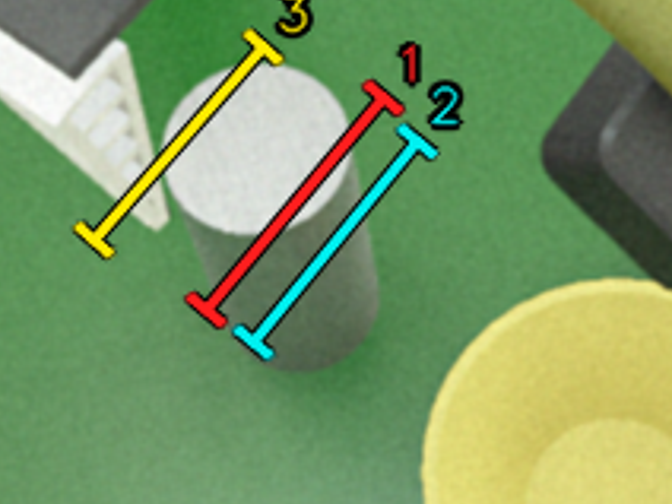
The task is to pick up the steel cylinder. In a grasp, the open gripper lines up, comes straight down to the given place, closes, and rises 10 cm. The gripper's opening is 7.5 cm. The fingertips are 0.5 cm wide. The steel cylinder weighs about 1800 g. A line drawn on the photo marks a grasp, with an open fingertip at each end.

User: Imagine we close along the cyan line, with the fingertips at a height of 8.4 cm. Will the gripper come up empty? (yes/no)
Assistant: yes
